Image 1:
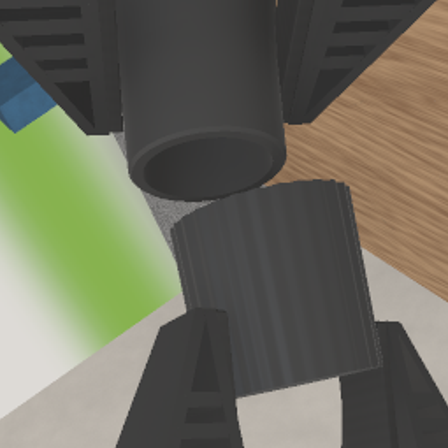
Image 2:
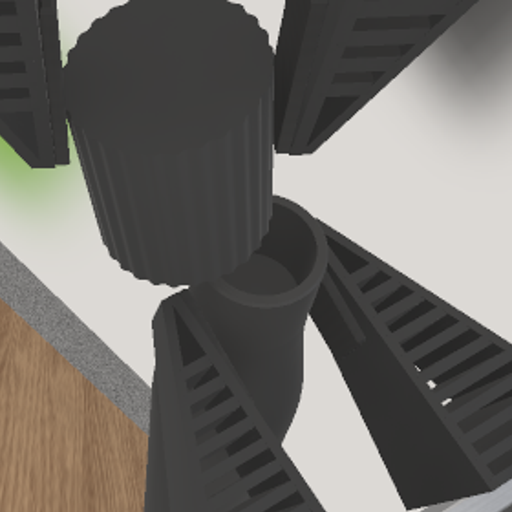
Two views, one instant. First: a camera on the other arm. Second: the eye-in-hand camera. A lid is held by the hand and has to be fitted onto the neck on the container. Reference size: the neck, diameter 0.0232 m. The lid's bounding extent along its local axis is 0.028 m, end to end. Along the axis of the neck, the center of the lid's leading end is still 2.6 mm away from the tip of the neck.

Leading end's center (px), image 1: [258, 213]
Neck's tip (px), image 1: [207, 169]
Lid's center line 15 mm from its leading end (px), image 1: [277, 305]
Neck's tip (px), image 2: [262, 247]
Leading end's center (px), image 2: [184, 213]
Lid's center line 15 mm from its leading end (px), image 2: [175, 144]
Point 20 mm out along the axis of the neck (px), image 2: [284, 160]
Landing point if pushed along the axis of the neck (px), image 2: [183, 223]
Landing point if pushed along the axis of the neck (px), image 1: [257, 197]

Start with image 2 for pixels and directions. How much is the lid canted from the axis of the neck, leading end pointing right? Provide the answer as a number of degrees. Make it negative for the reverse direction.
9.6

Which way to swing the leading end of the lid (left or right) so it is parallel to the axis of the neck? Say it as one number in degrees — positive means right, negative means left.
-9.6

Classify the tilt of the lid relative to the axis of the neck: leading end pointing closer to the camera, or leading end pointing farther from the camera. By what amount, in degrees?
0.0 degrees

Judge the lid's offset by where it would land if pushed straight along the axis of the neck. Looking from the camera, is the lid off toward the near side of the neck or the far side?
Far side

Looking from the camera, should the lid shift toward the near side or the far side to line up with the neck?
Near side

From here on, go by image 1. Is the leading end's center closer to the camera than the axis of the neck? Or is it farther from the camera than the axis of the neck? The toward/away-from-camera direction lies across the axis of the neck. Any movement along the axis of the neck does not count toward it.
Farther

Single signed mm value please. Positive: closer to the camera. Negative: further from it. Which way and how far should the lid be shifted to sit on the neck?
12.2
